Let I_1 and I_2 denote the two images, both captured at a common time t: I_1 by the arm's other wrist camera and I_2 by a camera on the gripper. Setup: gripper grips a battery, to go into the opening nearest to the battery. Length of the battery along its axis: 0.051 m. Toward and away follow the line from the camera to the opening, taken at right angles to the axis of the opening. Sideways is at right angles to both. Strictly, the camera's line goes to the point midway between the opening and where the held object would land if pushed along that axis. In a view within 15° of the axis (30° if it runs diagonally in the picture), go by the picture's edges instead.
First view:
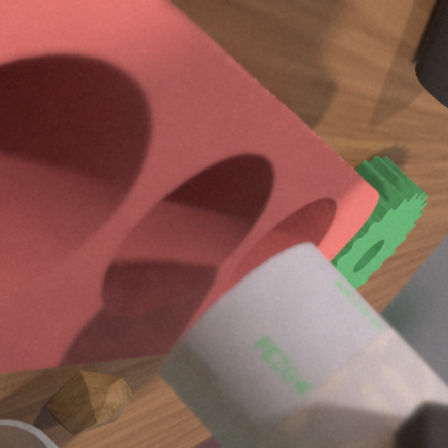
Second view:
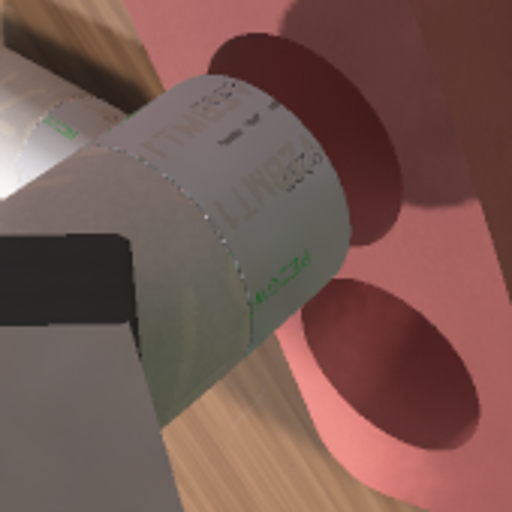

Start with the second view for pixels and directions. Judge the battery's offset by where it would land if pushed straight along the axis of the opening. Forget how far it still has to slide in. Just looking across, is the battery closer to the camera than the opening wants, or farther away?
closer

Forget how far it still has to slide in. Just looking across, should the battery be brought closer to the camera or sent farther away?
farther away

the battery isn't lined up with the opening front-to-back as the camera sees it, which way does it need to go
back, away from the camera

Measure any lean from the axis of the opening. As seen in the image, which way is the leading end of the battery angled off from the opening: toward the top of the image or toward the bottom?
bottom

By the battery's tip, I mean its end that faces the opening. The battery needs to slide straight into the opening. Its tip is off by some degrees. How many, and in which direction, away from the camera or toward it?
5 degrees, away from the camera.
